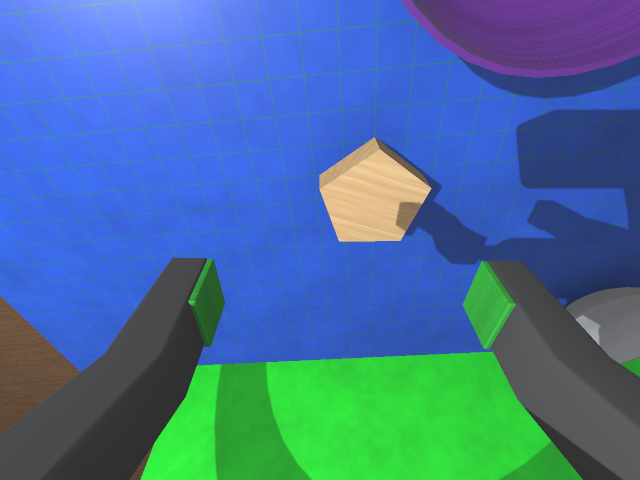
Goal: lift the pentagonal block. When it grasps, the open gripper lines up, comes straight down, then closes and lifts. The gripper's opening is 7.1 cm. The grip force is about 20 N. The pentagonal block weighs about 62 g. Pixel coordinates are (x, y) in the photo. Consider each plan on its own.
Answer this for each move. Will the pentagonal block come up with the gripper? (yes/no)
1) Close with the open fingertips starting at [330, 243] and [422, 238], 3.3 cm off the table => no
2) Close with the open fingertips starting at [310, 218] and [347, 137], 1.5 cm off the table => no
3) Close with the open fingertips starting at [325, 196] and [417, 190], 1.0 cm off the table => no
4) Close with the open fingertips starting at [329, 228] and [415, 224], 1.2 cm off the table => yes
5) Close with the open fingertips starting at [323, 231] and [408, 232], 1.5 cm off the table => yes
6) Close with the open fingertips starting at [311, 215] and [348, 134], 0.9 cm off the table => no
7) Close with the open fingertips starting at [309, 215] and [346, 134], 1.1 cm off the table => no
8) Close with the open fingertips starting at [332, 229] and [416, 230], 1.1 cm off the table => yes
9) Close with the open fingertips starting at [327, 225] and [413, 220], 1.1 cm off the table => yes
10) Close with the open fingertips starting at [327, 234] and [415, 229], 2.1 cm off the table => yes
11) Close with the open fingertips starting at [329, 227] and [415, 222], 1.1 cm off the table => yes
